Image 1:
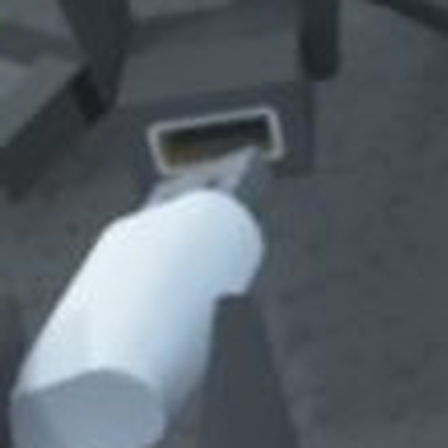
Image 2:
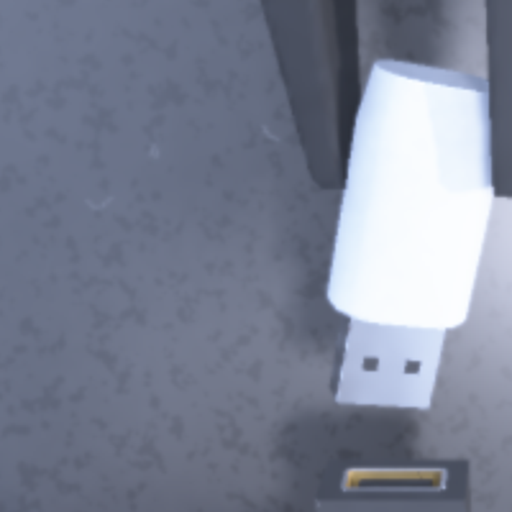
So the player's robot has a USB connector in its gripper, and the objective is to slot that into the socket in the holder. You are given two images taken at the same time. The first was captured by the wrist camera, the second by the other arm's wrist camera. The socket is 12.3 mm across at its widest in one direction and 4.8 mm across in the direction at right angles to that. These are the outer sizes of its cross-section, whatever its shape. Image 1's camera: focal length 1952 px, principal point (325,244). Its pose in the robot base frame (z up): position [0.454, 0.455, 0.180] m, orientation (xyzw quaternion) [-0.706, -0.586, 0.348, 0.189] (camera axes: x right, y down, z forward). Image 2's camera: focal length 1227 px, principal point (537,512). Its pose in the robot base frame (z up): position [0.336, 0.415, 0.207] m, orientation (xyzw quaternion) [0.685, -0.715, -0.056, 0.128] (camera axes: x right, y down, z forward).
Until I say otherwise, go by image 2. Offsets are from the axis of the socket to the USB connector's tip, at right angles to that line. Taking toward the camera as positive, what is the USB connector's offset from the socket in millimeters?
1.3 mm
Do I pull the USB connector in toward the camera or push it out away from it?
Push it out away from the camera, 1.3 mm.
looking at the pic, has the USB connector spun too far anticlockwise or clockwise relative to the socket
anticlockwise
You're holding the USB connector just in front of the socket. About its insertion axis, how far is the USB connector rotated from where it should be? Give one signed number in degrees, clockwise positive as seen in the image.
-19.9°
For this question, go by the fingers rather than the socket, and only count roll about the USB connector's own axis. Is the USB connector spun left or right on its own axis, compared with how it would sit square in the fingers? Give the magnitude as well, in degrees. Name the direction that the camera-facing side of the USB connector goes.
right, 29.7°
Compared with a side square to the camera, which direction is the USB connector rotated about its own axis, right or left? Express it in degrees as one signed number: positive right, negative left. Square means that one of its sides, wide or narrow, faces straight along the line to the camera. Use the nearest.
18.2
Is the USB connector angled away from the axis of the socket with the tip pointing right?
no
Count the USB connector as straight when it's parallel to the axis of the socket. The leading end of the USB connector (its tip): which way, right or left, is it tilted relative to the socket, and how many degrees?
Left, 13.5°
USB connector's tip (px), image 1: (217,182)
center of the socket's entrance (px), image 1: (216,141)
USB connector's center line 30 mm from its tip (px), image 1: (121,354)
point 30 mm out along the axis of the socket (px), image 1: (199,290)
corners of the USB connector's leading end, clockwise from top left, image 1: (157,184), (256,144), (278,181), (180,219)
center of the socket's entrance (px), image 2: (394,479)
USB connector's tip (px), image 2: (379,398)
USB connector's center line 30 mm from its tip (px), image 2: (425,162)
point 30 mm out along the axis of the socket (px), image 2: (379,256)
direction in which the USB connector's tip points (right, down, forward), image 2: [-0.24, 0.85, 0.48]
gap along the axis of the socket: 12.1 mm
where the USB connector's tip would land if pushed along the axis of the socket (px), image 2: (385,484)
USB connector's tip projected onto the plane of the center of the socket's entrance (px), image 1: (223,127)
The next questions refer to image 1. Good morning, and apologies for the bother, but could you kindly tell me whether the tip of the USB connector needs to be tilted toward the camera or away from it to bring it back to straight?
Away
